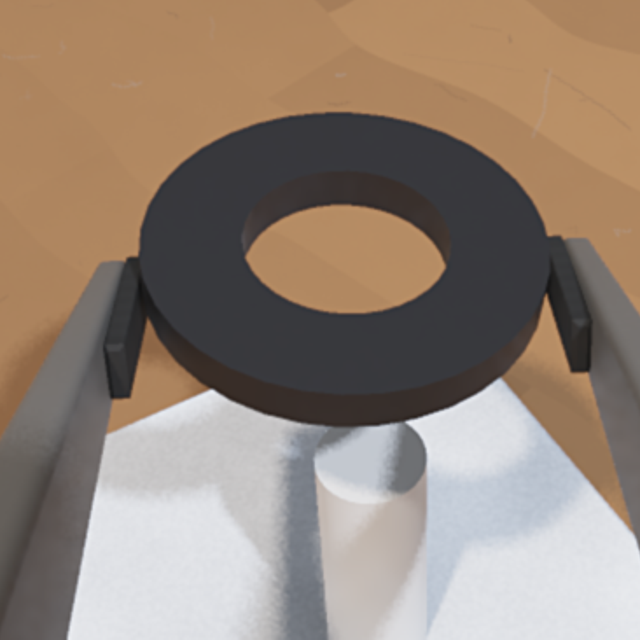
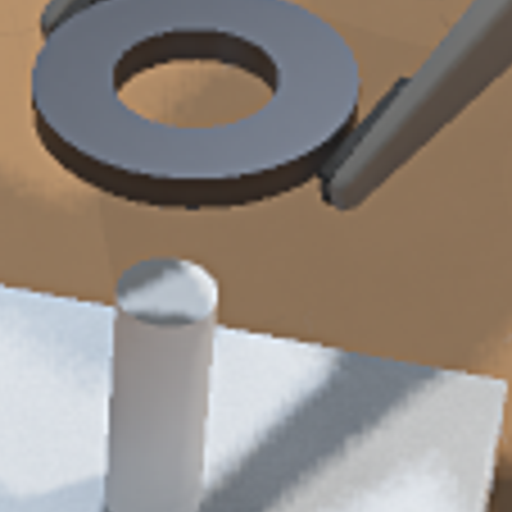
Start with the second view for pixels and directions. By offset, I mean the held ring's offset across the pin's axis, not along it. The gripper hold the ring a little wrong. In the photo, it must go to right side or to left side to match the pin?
Left side
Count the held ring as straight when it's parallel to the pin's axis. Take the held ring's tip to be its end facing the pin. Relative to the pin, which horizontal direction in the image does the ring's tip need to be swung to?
Left
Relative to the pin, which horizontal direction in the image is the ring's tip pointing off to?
Right
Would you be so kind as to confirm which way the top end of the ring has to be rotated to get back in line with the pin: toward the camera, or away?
Toward
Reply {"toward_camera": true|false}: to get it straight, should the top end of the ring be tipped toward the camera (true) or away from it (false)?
{"toward_camera": true}
